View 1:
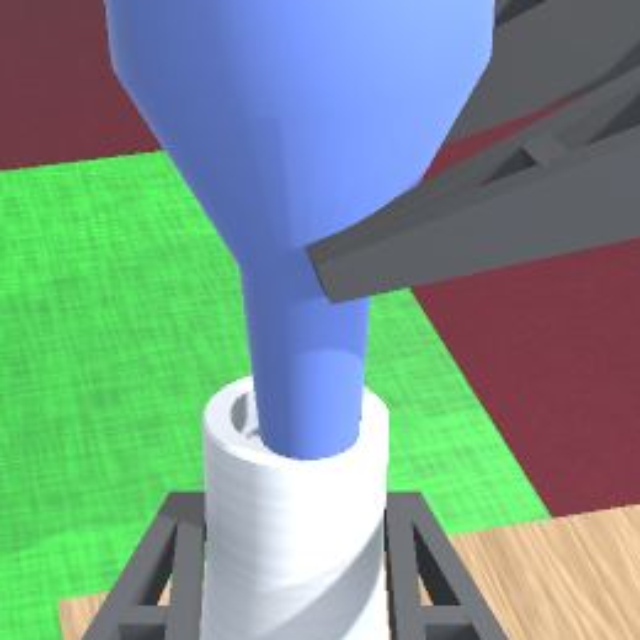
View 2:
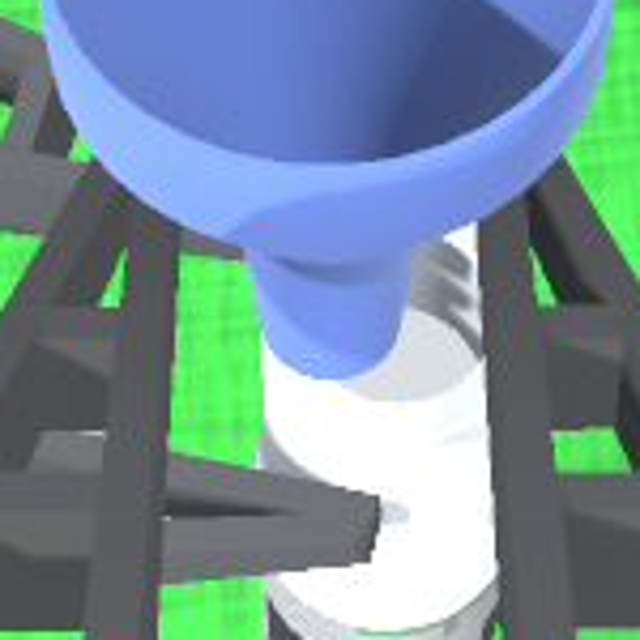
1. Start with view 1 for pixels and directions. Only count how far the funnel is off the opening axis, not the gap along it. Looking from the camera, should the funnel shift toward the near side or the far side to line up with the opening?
Far side

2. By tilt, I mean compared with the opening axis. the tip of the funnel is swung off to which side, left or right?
right

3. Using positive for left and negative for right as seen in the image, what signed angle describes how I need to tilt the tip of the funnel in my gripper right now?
2°

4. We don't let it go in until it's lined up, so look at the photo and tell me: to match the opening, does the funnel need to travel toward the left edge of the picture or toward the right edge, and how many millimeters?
Toward the left edge, 1.7 mm

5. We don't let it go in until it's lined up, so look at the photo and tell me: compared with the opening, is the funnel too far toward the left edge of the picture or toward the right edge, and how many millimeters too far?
Toward the right edge, 1.7 mm

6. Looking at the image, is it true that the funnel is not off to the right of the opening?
No
